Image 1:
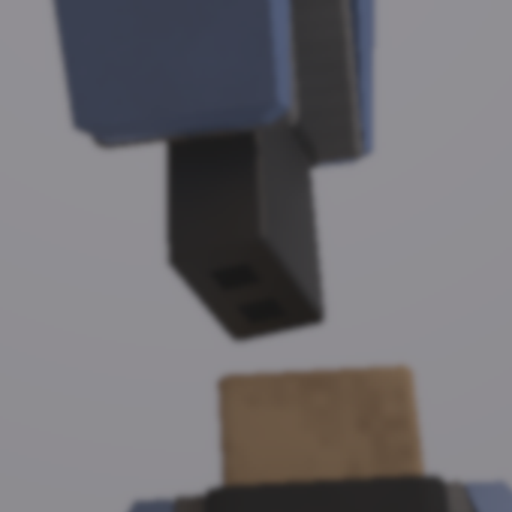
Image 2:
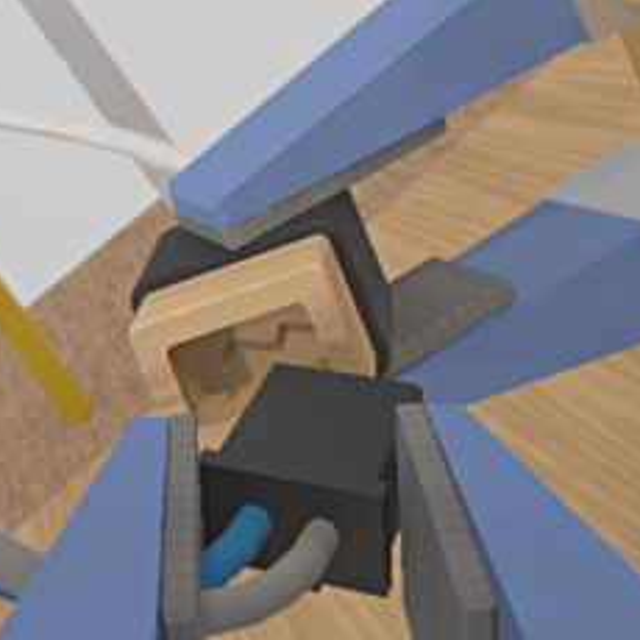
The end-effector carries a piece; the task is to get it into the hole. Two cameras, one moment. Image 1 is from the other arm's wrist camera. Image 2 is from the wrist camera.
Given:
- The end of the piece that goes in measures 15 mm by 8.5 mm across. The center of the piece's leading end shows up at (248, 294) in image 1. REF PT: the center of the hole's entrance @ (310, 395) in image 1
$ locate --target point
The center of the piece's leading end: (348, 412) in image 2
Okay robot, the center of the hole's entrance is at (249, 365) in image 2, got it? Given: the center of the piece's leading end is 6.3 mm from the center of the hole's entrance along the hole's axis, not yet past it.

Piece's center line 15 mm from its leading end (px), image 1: (240, 137)
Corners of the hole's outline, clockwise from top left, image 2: (163, 348), (303, 300), (337, 383), (196, 430)
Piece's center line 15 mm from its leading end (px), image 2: (298, 509)
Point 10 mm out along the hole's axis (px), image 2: (236, 415)
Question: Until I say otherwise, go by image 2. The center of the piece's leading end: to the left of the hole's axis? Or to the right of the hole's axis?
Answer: Right
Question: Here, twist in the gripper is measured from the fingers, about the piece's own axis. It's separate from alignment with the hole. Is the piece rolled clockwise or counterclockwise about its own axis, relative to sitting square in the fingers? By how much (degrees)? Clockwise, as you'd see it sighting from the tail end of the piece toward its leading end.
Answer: Counterclockwise, 1.6°
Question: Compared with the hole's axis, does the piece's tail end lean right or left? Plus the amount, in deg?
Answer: Left, 12.7°
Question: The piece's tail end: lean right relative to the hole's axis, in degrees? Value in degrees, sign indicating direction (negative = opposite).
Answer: -12.7
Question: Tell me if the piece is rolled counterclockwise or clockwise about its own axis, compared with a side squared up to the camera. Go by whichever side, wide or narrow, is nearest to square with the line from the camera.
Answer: Counterclockwise
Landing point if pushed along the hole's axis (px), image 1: (253, 376)
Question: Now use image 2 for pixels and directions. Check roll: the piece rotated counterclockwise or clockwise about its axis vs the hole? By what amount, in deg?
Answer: Clockwise, 20.0°
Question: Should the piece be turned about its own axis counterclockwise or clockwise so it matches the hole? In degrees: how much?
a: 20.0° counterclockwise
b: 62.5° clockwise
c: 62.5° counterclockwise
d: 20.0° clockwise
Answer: a
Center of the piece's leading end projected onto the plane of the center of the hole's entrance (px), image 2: (351, 381)
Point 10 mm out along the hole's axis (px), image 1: (300, 274)
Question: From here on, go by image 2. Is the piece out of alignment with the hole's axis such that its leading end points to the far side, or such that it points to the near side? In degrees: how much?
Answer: Near side, 7.4°
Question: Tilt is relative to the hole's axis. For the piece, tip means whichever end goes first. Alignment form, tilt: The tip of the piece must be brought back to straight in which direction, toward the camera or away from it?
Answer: The tip must be brought back 7.4° away from the camera.
